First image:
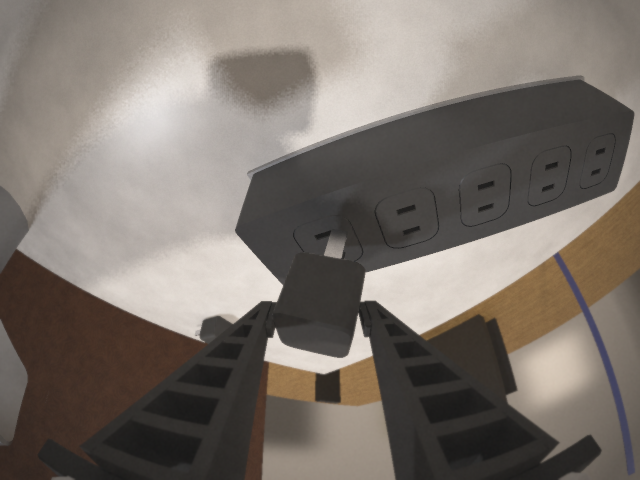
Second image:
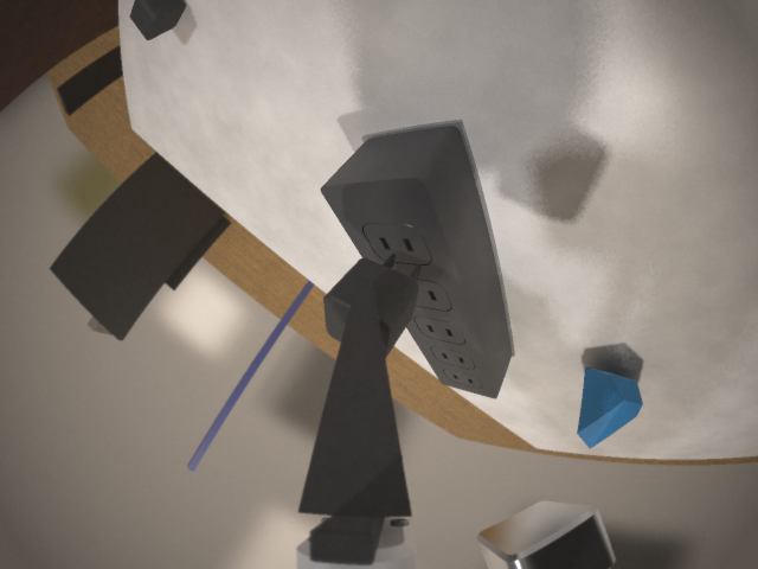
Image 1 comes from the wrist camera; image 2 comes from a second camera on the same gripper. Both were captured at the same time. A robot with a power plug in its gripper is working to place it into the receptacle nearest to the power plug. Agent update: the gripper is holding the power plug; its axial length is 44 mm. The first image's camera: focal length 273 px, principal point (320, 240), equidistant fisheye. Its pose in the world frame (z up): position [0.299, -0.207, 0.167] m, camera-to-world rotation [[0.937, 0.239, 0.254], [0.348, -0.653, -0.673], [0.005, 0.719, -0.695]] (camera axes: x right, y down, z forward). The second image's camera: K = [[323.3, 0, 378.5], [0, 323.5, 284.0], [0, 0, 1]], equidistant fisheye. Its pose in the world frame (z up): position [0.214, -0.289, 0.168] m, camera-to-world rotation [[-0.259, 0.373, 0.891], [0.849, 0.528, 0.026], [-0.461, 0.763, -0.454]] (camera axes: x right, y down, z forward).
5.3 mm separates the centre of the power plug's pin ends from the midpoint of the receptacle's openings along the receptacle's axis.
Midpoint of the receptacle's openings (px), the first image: (329, 244)
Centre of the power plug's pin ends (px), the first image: (339, 241)
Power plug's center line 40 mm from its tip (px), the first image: (314, 330)
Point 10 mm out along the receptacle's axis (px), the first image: (330, 262)
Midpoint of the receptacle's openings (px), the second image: (396, 244)
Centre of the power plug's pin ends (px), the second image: (406, 263)
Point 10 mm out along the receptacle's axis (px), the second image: (386, 260)
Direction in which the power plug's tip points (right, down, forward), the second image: [0.49, -0.60, 0.64]
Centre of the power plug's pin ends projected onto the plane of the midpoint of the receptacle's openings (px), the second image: (411, 255)
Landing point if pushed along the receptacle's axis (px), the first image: (338, 232)
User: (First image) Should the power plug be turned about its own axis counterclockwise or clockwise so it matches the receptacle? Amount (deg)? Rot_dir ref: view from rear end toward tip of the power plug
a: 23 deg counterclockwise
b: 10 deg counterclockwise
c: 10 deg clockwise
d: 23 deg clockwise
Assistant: a
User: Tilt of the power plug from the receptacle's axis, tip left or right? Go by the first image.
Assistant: Right
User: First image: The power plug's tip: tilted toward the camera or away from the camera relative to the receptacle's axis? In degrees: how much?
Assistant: Toward, 1 deg
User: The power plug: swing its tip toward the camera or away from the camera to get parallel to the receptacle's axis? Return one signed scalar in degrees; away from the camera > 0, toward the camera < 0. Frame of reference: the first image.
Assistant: 1
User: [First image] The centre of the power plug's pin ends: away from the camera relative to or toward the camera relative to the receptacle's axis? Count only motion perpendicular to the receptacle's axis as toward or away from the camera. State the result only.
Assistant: Toward
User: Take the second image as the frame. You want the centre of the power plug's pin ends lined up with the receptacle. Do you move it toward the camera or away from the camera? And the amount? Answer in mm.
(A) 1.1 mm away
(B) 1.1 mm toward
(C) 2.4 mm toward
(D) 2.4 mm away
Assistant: B
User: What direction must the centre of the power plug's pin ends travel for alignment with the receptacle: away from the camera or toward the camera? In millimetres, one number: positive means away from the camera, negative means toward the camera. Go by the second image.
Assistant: -1.1
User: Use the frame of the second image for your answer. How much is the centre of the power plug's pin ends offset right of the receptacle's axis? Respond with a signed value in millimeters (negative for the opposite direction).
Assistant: 8.2
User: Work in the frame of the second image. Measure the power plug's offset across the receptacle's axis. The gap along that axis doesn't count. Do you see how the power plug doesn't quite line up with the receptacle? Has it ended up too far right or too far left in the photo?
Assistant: It's ended up too far right.
